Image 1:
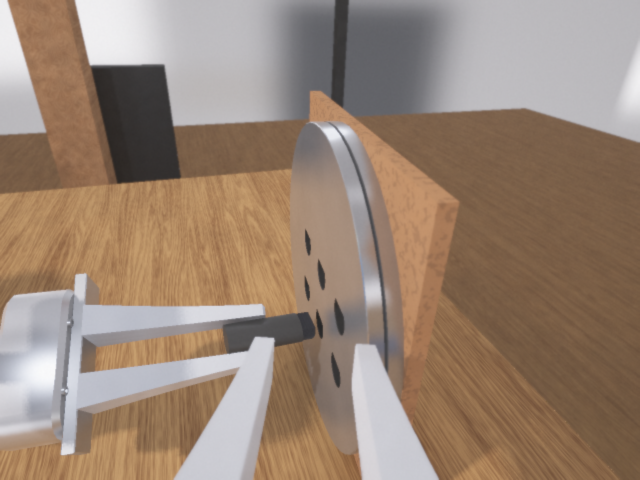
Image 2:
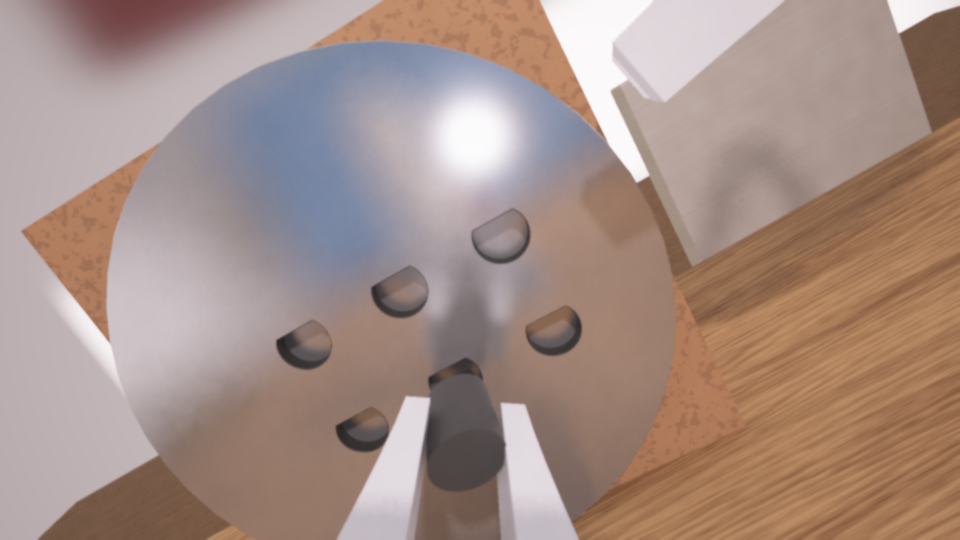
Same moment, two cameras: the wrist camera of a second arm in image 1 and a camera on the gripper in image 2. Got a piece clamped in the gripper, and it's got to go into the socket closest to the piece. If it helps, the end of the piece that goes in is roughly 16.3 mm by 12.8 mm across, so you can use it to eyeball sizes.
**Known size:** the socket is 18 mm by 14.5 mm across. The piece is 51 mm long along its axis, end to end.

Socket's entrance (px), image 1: (319, 323)
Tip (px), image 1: (310, 324)
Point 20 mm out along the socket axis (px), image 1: (286, 327)
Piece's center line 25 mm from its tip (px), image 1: (270, 332)
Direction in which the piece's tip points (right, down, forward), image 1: [0.92, -0.09, 0.37]
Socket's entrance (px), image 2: (455, 381)
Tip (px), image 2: (455, 388)
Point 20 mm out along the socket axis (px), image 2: (453, 410)
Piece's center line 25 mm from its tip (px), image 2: (460, 417)
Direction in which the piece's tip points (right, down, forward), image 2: [-0.09, -0.11, 0.99]
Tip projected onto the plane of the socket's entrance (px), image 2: (455, 381)
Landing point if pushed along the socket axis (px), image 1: (319, 323)
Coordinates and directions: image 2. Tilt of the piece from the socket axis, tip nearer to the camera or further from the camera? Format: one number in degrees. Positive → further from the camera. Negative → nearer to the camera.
8
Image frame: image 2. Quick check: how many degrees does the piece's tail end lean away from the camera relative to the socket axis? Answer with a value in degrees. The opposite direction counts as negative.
-8
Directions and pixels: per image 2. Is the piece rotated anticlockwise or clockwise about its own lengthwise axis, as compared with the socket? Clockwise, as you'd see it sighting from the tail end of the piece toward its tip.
Clockwise
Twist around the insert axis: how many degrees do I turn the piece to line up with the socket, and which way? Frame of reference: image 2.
7°, counterclockwise
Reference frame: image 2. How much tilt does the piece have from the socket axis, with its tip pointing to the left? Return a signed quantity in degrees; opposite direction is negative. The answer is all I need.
4
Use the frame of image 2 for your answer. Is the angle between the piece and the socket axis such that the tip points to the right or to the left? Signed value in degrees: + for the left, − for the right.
4
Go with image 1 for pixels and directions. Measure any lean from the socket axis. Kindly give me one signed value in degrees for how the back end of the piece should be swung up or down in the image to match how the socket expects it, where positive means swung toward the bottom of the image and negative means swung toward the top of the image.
-2°
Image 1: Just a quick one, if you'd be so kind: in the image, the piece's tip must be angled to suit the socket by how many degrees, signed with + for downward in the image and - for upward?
+2°
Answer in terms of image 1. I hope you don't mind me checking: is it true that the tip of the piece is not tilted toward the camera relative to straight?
Yes
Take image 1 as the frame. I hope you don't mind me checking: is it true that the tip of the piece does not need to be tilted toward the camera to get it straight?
No
